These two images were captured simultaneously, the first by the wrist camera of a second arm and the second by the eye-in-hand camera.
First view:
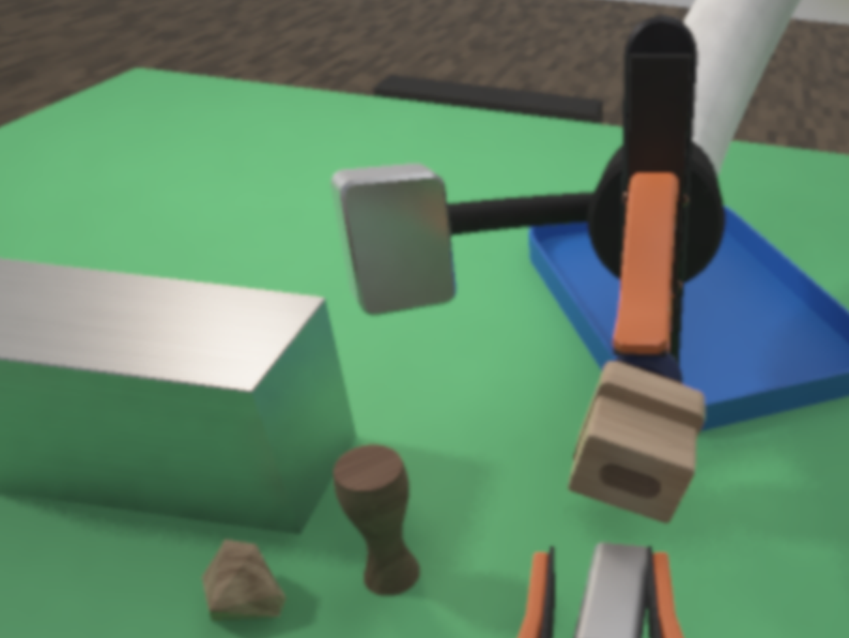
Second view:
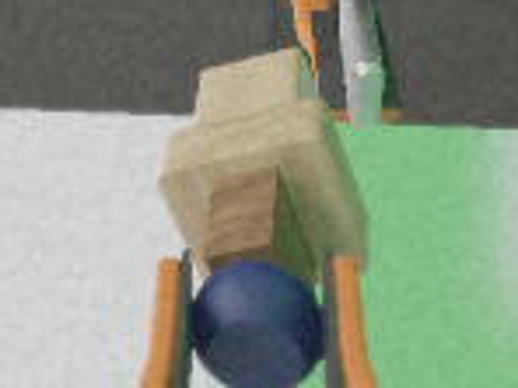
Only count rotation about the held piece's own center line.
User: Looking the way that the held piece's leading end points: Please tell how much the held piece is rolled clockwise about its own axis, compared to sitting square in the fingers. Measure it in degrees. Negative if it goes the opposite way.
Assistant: -18

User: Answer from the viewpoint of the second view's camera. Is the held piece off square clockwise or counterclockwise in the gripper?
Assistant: Counterclockwise

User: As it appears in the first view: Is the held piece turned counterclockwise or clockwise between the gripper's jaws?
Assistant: Clockwise

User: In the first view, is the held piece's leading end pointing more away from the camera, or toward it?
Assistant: Toward

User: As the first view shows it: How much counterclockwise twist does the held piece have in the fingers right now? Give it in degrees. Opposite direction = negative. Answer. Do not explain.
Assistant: -18
